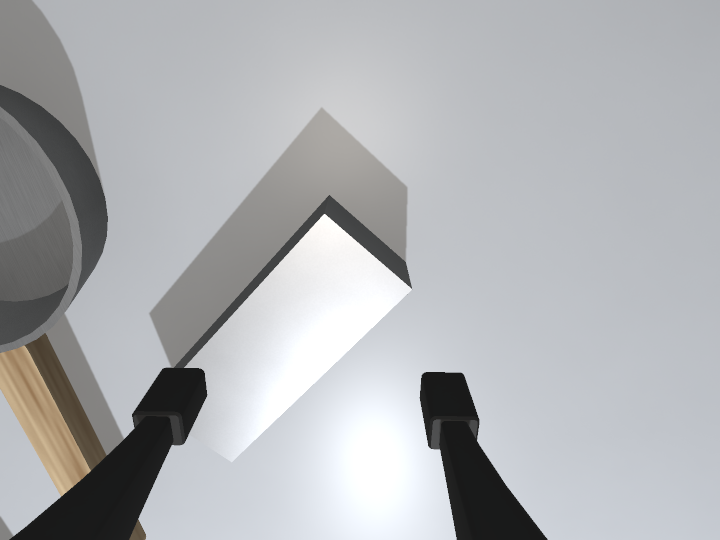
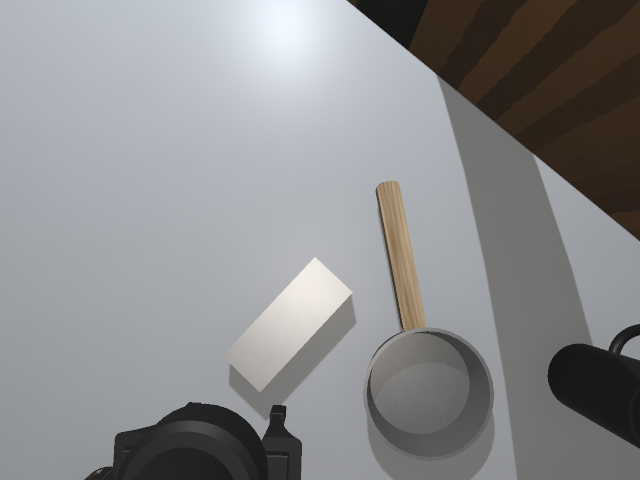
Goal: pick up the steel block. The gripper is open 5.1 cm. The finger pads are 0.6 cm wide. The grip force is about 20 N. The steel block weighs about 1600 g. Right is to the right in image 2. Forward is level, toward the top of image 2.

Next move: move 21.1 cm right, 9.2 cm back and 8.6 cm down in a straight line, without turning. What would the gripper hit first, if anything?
Nothing
